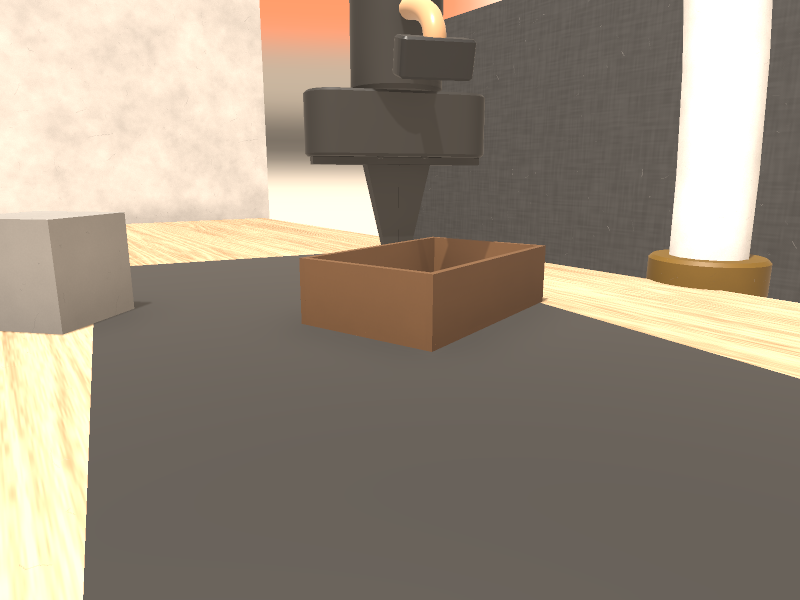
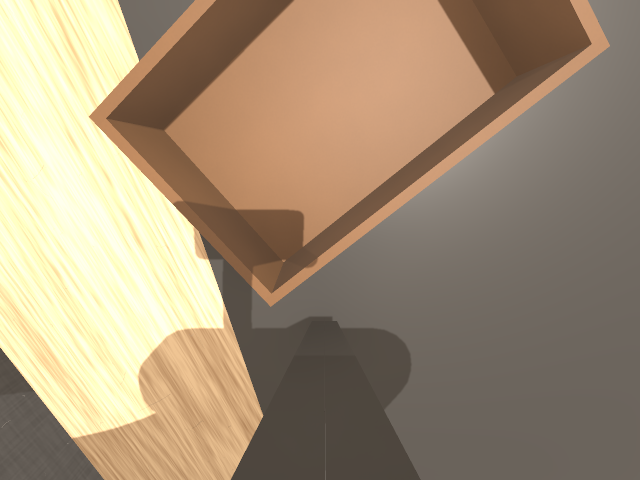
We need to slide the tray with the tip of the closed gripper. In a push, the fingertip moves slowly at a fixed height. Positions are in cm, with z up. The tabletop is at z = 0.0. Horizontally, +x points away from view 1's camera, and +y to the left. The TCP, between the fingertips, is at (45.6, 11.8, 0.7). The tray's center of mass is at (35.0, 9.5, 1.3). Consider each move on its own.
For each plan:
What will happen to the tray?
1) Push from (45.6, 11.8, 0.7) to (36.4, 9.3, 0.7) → It slides, and turns clockwise by about 25° (seen from above).
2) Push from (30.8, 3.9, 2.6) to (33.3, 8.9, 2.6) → It slides, and turns clockwise by about 15° (seen from above).
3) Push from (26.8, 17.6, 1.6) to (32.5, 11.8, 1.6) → It slides along with almost no turn.
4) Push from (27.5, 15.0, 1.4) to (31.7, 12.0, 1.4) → It slides along with almost no turn.
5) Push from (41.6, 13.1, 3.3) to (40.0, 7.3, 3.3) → It slides, and turns clockwise by about 25° (seen from above).
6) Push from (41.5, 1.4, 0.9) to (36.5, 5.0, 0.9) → It slides, and turns clockwise by about 10° (seen from above).
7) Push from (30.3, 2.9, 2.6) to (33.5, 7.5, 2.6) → It slides along with almost no turn.
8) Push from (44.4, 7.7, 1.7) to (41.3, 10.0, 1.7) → It slides, and turns counterclockwise by about 10° (seen from above).
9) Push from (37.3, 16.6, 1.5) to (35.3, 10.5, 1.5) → It slides along with almost no turn.
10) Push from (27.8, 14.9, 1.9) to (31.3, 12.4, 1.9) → It slides along with almost no turn.
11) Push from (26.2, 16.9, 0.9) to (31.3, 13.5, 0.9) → It slides along with almost no turn.
